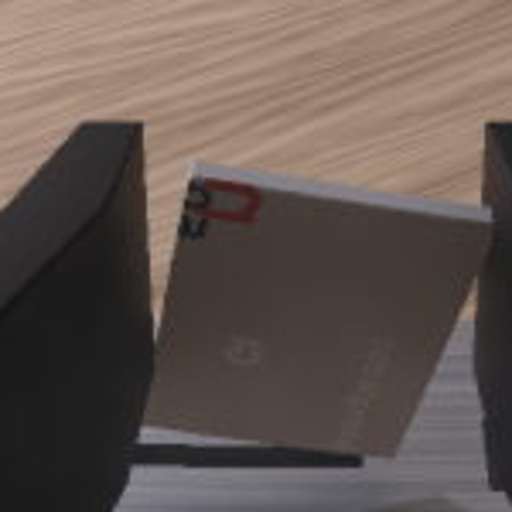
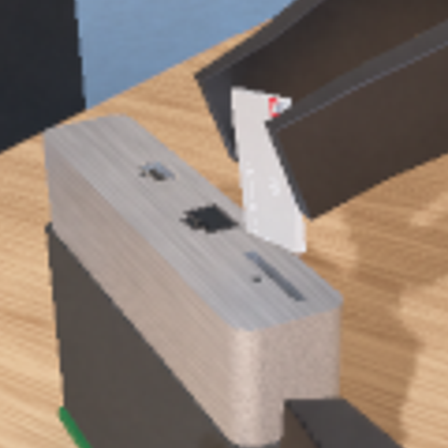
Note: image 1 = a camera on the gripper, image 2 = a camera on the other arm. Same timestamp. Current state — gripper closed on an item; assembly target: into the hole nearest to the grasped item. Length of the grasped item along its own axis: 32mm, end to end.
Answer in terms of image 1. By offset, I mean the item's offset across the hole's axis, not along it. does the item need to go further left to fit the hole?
yes
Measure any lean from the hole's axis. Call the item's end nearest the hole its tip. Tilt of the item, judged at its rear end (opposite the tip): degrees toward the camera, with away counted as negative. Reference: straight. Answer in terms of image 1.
2°
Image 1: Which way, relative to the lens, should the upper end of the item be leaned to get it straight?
Away from the lens
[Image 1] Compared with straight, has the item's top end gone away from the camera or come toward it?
Toward
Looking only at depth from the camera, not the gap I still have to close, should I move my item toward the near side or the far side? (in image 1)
Toward the far side.
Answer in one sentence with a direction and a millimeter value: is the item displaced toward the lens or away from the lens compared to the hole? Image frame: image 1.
It is displaced 2.2 mm toward the lens.
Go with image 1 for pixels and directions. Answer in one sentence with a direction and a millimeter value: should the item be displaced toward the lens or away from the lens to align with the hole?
It should be displaced 2.2 mm away from the lens.
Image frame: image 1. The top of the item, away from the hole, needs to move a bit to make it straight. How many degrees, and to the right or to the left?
12° to the left
